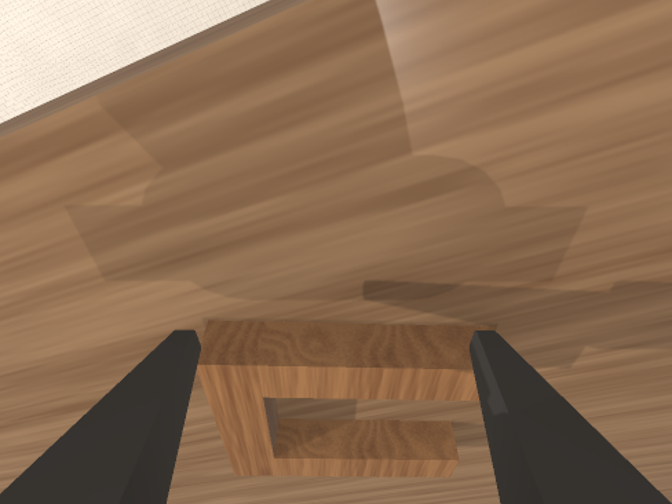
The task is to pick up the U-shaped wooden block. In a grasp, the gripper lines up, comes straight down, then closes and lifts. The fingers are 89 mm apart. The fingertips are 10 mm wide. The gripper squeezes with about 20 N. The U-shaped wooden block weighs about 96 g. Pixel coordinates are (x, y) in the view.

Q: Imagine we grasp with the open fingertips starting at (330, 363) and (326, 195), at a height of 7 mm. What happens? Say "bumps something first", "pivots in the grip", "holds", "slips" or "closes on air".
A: bumps something first
